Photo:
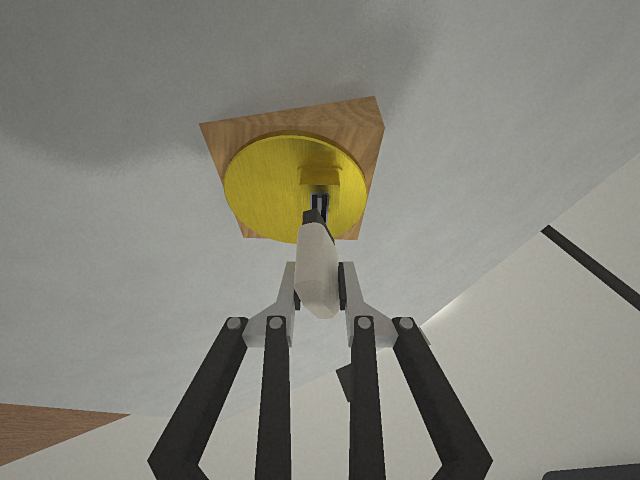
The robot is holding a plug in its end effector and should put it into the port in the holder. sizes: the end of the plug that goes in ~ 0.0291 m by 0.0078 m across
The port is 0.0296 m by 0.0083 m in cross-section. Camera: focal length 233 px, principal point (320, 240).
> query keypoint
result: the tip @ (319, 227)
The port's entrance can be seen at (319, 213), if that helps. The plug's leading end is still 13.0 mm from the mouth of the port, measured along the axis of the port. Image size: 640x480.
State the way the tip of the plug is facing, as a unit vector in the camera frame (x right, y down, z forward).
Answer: [0.00, -0.80, 0.61]
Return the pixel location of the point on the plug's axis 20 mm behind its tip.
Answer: (319, 258)
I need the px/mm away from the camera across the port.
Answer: 1.2
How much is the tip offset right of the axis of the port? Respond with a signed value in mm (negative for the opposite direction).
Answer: 0.5
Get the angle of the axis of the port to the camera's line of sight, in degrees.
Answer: 46
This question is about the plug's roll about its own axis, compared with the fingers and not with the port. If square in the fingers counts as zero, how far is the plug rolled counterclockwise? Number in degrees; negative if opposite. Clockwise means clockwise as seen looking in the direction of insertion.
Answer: 21
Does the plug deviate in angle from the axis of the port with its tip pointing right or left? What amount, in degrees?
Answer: 0°
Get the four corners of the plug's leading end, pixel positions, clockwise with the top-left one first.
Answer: (302, 211), (316, 207), (334, 240), (322, 243)
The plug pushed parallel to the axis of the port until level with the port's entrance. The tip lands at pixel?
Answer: (320, 210)
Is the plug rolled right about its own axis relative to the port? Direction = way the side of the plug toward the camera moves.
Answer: No
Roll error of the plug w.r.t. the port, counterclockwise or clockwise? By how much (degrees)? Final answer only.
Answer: 22° counterclockwise
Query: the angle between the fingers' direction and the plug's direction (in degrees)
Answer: 11
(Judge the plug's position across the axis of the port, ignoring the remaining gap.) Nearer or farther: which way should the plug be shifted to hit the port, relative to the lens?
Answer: Farther
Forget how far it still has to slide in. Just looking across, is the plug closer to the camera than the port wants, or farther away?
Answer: closer
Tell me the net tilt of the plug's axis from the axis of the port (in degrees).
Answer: 0
